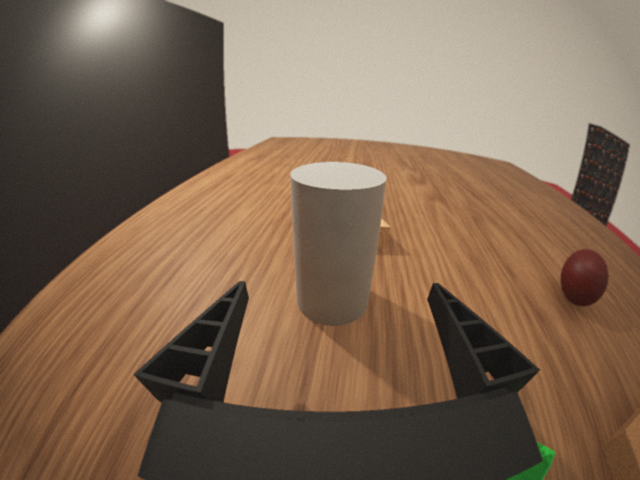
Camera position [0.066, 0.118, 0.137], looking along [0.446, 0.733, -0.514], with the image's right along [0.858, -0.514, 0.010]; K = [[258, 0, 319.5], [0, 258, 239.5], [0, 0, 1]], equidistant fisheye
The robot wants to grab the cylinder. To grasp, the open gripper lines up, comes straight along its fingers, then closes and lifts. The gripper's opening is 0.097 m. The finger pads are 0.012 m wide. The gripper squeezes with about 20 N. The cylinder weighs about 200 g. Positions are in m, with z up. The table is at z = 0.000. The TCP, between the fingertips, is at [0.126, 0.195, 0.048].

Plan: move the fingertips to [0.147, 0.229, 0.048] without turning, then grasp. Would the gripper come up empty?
No
